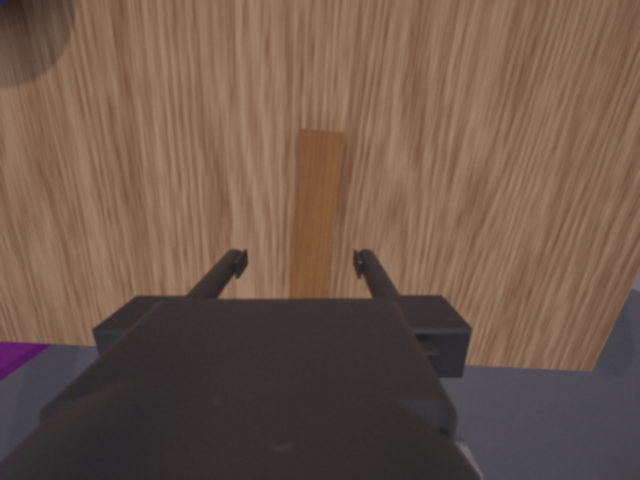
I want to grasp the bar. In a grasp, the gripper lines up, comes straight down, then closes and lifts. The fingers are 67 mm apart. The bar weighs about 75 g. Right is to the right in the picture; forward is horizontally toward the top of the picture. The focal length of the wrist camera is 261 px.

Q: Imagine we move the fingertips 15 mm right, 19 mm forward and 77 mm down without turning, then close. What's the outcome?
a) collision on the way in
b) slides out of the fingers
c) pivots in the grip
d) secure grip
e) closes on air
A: e

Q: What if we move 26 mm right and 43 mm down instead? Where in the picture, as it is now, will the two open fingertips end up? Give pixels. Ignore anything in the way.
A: [293, 237] and [377, 237]

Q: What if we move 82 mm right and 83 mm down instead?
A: [357, 224] and [428, 224]

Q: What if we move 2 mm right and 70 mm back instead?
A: [259, 347] and [352, 347]

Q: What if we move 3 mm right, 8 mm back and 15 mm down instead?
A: [258, 260] and [354, 260]

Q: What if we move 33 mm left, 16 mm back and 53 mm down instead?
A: [226, 252] and [305, 252]

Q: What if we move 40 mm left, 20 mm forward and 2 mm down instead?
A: [182, 226] and [290, 226]

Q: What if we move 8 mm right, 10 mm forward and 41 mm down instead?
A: [270, 225] and [357, 225]
